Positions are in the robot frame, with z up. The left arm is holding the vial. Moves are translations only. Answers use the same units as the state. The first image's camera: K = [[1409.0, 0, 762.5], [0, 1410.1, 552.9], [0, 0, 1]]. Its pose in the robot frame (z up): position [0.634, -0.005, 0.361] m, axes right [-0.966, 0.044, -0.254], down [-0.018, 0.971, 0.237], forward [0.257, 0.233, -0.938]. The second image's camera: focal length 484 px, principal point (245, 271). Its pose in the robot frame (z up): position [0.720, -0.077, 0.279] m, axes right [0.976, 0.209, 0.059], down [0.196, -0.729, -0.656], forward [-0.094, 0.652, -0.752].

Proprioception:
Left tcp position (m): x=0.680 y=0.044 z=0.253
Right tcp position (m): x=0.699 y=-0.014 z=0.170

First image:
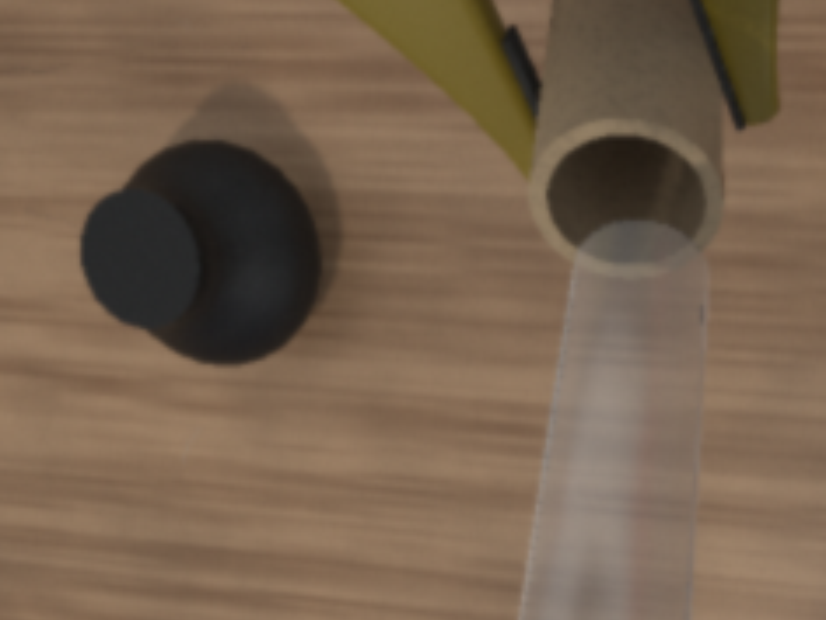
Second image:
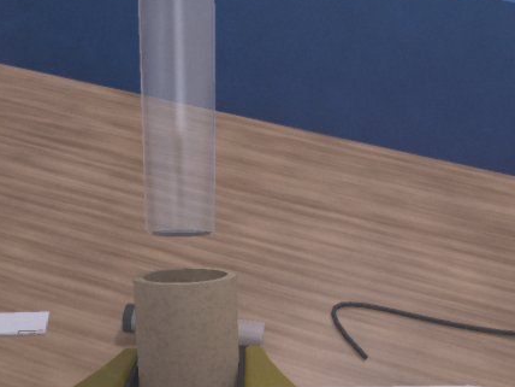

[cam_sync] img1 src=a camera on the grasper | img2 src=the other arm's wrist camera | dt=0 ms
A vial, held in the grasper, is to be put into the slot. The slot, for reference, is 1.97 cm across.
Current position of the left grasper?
x=0.680 y=0.044 z=0.253
